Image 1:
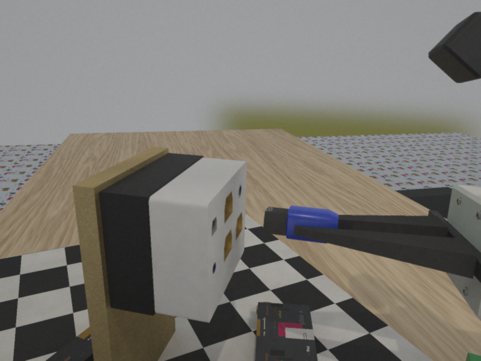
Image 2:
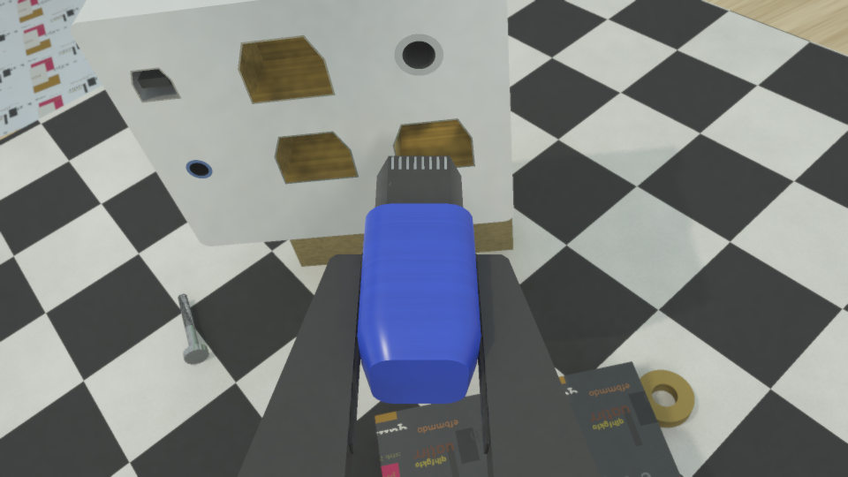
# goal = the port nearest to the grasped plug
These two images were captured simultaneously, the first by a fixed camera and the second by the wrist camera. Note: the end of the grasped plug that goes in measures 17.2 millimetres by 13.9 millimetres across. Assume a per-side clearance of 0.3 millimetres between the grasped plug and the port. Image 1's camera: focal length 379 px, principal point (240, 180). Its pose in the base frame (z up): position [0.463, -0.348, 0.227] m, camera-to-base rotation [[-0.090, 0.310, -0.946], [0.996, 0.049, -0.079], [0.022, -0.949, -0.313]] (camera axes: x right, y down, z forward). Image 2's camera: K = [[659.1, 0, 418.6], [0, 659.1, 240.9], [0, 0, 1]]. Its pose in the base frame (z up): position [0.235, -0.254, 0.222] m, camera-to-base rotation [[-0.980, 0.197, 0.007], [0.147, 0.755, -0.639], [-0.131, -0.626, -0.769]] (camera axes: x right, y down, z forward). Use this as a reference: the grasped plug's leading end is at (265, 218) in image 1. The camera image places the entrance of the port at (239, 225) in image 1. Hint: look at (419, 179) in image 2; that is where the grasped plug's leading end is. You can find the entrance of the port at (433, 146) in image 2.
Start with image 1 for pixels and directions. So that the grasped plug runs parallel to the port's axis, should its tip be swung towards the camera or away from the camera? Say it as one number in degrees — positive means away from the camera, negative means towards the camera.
0

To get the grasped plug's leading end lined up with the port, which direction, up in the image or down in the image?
Down

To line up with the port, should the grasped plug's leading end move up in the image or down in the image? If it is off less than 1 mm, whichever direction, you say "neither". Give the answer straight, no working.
Down

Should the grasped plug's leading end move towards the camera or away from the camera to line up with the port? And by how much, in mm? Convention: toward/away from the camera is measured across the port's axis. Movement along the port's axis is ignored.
5 mm away

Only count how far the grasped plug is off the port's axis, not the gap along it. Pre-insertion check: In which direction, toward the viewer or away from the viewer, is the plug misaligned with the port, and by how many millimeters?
Toward the viewer, 5 mm

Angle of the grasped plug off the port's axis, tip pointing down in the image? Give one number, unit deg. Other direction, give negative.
0

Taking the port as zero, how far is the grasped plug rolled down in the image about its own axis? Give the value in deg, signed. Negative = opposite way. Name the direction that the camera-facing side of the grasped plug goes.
-8

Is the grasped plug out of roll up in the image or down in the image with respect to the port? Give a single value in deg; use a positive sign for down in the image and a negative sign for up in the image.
-8
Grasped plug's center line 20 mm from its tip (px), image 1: (296, 222)
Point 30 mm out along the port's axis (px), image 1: (283, 230)
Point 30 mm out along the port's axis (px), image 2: (435, 247)
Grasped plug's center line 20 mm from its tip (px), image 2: (419, 257)
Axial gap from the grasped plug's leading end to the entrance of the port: 18 mm
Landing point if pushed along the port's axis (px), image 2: (419, 120)
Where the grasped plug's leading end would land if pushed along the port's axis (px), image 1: (238, 215)
